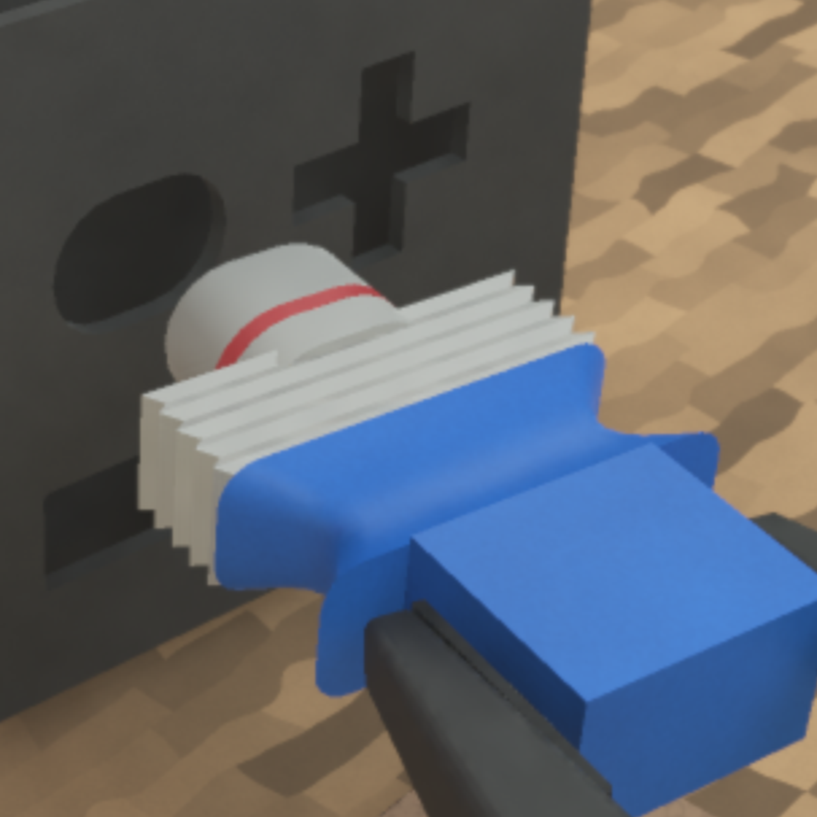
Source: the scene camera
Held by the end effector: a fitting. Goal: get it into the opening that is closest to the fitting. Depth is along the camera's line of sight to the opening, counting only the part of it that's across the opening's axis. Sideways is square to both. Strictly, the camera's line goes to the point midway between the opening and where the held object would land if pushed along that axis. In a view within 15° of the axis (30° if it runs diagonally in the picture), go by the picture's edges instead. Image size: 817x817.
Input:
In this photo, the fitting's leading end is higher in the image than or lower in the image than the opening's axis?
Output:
Higher

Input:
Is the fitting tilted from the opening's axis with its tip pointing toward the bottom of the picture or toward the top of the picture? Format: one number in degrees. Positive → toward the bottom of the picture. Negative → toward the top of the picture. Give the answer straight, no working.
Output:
-5

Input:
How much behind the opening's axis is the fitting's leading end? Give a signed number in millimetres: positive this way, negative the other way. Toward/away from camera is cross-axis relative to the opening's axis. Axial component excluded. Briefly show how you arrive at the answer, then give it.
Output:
Tip at [250, 314], opening at [141, 254]
Gap along the axis ≈ 20.2 mm
Pushed straight in, it lands at [155, 248]
Its miss has a component of 7.9 px away from the viewer
Scale that way ≈ 5.2 px/mm
Offset = 7.9 / 5.2 = 1.5 mm
=> 1.5

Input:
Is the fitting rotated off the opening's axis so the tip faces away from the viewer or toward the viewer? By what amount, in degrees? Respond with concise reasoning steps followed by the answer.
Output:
If it were straight, the fitting would be seen about 49° from end-on
It's seen about 47° from end-on
Its back end leans 49 - 47 = 2° toward the viewer, so its tip points away from the viewer
=> Away, 2°
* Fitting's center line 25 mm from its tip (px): [365, 418]
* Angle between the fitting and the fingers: 14°
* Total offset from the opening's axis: 2.2 mm
